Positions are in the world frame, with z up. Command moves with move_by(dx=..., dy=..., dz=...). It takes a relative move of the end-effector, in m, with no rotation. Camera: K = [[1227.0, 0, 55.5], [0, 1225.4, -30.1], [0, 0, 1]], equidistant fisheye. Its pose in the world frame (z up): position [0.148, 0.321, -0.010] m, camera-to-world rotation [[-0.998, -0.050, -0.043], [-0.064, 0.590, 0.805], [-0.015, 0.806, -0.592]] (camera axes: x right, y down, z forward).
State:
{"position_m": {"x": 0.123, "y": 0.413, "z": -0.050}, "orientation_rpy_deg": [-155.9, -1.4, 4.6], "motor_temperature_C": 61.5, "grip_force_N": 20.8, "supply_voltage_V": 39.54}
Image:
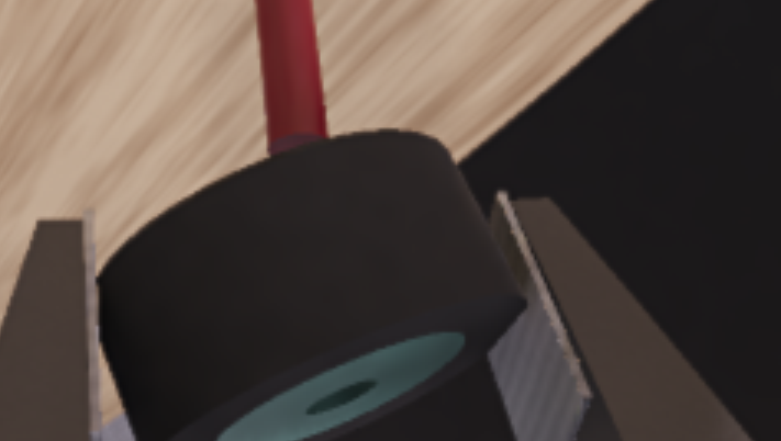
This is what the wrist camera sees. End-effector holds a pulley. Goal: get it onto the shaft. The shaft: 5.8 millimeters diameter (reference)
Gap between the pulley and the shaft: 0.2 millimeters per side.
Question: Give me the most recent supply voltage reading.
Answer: 39.54 V
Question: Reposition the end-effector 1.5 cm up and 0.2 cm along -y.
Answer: move_by(dx=0.000, dy=-0.002, dz=0.015)
